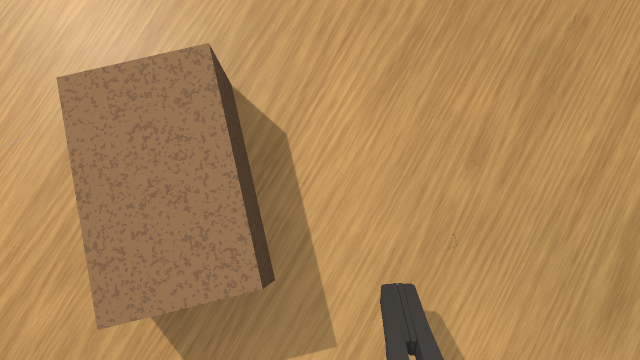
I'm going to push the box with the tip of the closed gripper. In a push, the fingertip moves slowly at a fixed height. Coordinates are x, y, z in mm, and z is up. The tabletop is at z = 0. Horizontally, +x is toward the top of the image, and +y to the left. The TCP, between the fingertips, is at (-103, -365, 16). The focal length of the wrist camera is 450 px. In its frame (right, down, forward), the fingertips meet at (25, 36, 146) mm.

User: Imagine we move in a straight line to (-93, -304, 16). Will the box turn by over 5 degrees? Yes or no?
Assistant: Yes

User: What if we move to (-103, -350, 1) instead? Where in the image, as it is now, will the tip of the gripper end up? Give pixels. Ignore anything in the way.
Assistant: (348, 286)

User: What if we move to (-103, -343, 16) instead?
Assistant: (328, 290)
